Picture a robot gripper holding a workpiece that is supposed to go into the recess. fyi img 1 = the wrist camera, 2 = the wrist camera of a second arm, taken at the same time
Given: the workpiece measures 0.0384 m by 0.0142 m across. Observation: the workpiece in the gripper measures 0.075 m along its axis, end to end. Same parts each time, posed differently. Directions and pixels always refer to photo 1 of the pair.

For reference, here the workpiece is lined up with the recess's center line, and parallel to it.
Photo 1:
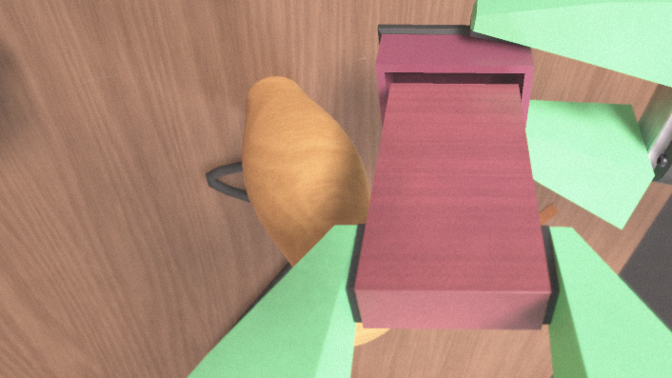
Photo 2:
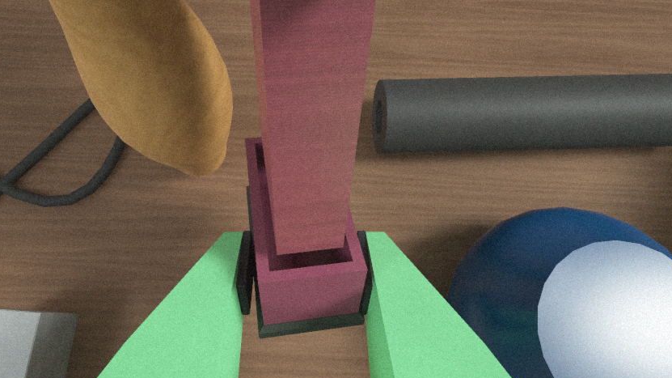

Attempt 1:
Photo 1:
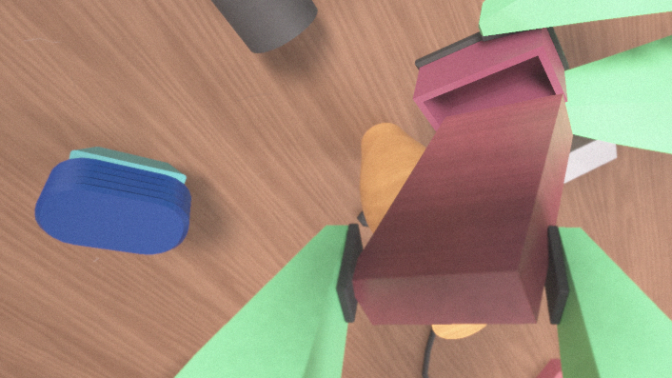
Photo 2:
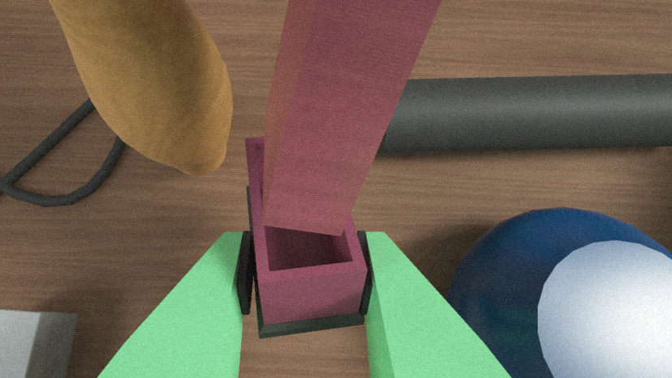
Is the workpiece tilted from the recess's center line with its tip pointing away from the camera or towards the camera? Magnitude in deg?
Away, 10.7 degrees
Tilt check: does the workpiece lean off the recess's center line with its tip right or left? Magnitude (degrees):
Right, 11.1 degrees
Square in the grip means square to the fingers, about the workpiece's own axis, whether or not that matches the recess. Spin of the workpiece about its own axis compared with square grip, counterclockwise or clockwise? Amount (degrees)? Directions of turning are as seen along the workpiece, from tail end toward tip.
Counterclockwise, 20.6 degrees
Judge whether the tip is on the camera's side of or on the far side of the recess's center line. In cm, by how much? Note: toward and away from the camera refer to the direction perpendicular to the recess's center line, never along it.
Camera's side, 0.20 cm

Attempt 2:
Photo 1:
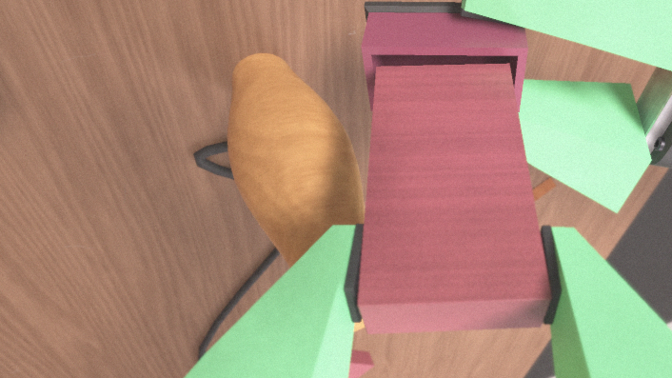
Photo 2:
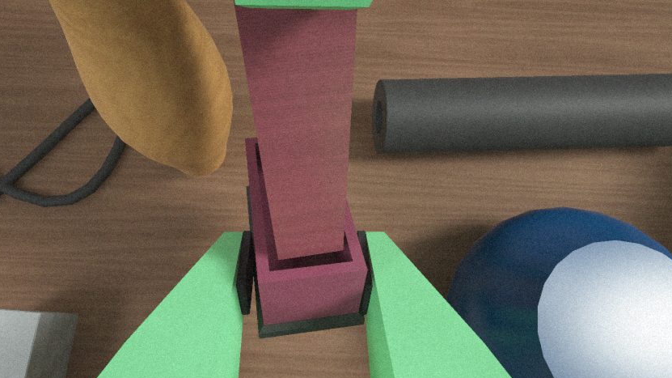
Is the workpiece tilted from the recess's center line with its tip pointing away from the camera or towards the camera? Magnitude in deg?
Towards, 3.2 degrees
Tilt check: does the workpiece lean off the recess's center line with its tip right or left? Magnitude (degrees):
Left, 3.1 degrees
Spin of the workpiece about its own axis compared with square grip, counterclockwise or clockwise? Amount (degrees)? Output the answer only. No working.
Clockwise, 0.1 degrees
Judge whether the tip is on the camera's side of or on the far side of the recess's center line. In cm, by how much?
Camera's side, 0.02 cm

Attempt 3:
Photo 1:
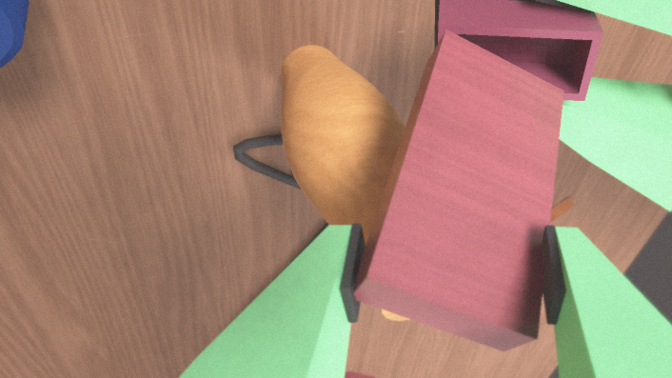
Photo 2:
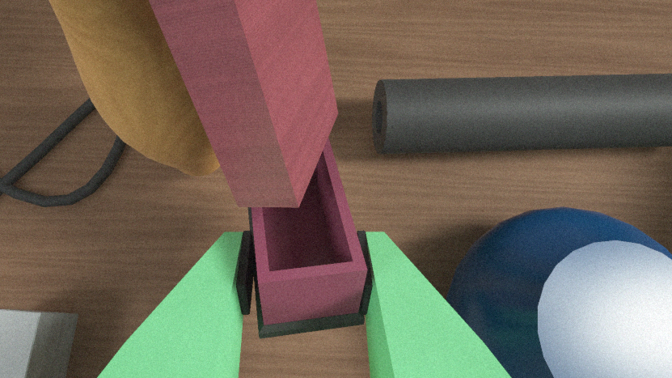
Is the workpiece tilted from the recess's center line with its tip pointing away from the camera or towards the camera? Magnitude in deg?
Towards, 9.6 degrees
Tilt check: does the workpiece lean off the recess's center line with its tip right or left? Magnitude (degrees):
Right, 12.9 degrees
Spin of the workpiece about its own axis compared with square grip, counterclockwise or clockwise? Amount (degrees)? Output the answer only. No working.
Clockwise, 24.6 degrees
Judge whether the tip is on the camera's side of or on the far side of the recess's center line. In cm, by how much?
Camera's side, 0.15 cm

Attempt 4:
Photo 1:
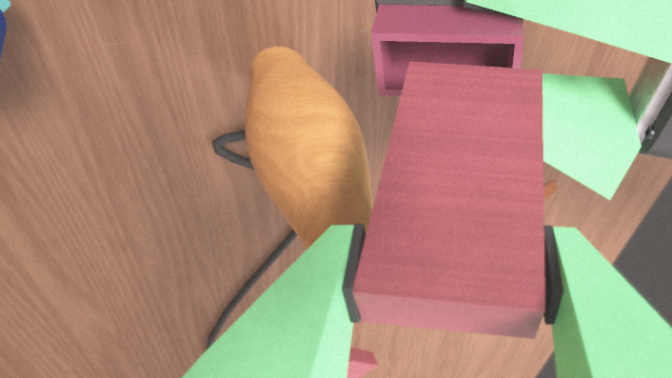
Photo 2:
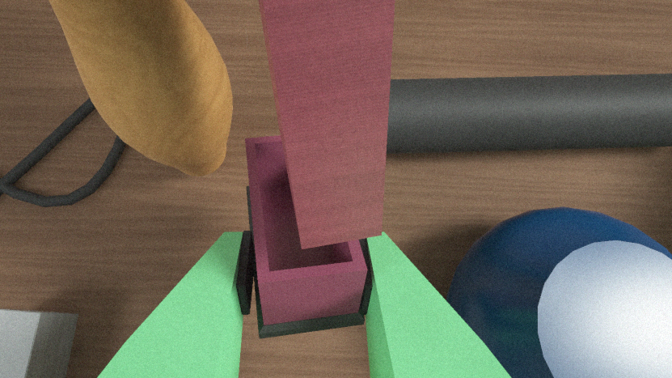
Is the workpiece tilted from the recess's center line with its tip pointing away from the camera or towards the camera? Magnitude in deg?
Towards, 5.4 degrees
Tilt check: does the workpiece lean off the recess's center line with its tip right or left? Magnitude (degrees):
Right, 3.8 degrees
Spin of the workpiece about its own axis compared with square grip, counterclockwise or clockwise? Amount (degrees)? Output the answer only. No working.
Counterclockwise, 0.4 degrees
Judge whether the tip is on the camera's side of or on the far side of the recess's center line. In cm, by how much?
Camera's side, 0.41 cm

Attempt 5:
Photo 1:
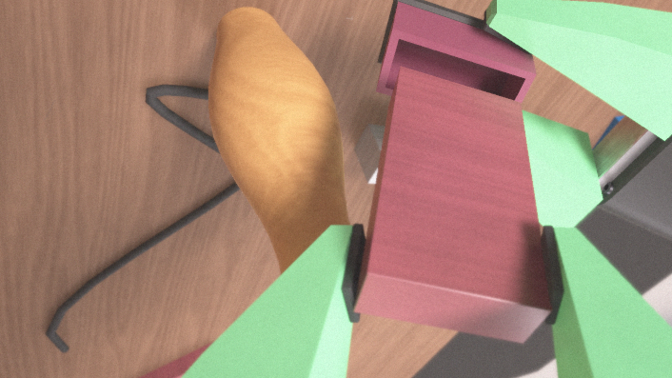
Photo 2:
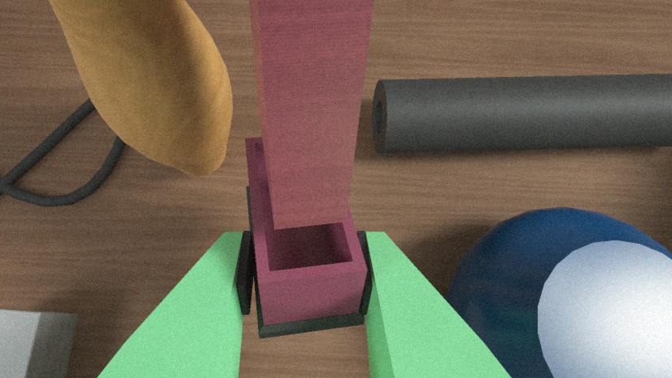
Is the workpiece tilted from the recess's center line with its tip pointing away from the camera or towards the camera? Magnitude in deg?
0.0 degrees
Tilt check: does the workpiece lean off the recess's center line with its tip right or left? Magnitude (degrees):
Right, 0.1 degrees
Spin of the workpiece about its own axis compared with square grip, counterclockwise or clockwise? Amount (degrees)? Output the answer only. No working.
Clockwise, 18.5 degrees
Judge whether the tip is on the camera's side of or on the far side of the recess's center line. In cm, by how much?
Far side, 0.02 cm
